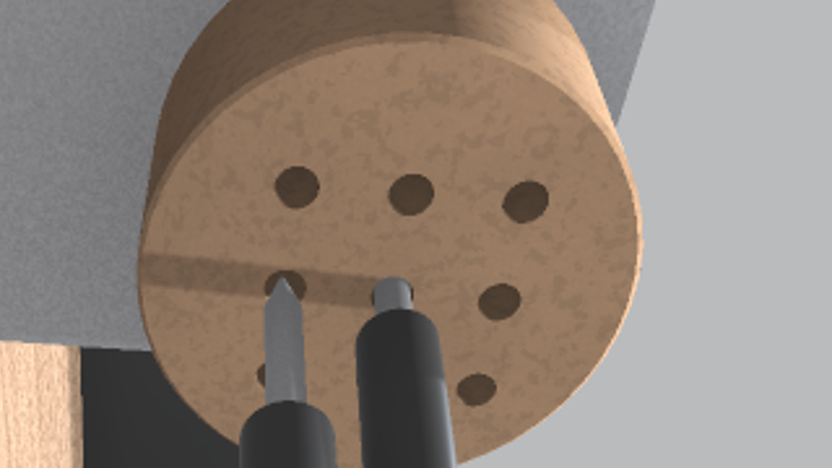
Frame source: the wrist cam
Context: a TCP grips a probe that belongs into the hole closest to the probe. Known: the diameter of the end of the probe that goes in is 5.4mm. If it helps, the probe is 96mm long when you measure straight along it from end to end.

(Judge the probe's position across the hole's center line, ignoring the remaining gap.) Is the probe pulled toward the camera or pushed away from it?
pulled
